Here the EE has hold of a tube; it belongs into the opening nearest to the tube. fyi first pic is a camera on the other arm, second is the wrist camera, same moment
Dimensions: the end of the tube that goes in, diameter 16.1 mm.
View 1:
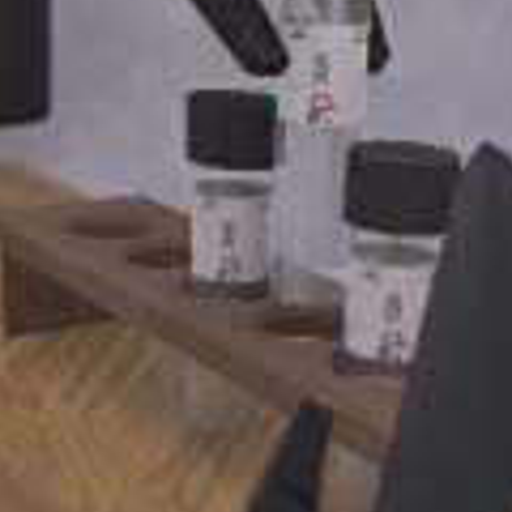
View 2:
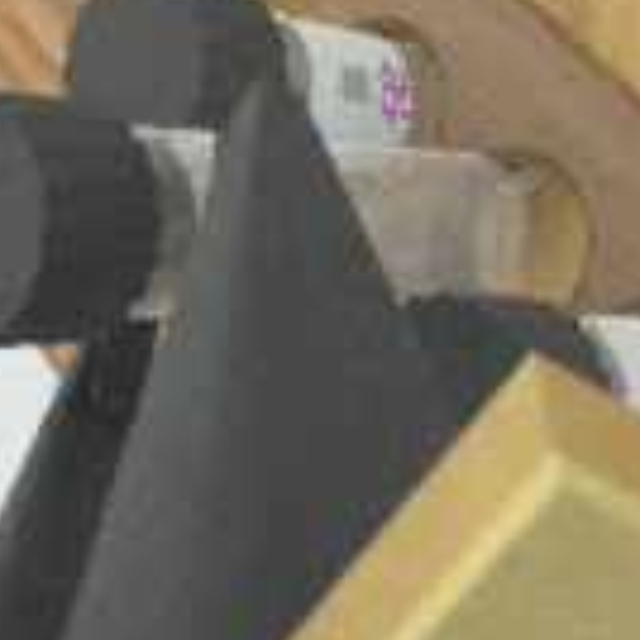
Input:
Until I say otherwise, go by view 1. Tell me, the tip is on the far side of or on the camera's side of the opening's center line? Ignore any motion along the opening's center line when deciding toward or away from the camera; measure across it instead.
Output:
camera's side
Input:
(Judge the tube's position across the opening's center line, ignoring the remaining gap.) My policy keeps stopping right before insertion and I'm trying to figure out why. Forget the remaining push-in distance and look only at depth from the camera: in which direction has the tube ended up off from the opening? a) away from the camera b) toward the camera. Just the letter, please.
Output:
b
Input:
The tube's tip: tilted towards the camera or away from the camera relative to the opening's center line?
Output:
towards
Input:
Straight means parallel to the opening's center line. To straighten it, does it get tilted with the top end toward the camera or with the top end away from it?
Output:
Top toward
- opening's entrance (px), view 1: (302, 322)
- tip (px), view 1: (311, 298)
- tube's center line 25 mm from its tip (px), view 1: (317, 172)
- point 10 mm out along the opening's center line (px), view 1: (305, 274)
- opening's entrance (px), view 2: (508, 243)
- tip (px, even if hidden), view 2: (466, 227)
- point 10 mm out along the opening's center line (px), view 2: (456, 239)
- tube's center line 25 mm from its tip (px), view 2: (325, 225)
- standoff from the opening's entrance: 5.6 mm
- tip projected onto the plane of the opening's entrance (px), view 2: (495, 230)
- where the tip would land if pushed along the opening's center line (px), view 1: (309, 325)
